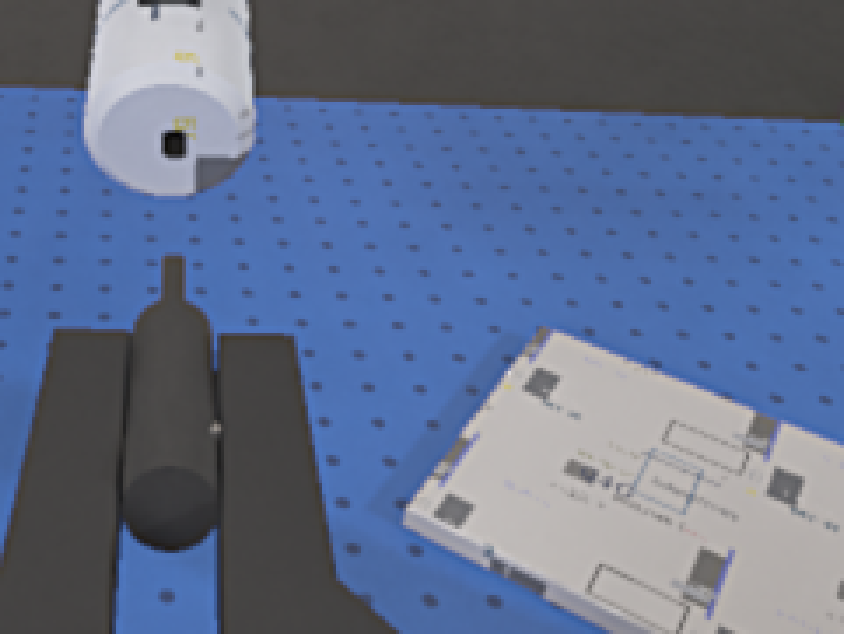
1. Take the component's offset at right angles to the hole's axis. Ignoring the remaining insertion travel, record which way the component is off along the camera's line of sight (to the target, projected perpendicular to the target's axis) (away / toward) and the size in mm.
Toward, 3.3 mm
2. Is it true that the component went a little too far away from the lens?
No
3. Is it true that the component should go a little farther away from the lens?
Yes
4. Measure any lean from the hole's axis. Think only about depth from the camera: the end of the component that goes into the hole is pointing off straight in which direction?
Away from the camera
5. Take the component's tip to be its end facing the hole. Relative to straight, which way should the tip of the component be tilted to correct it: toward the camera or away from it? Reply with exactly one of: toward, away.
toward
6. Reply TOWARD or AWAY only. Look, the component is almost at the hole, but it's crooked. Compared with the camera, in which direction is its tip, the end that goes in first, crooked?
AWAY
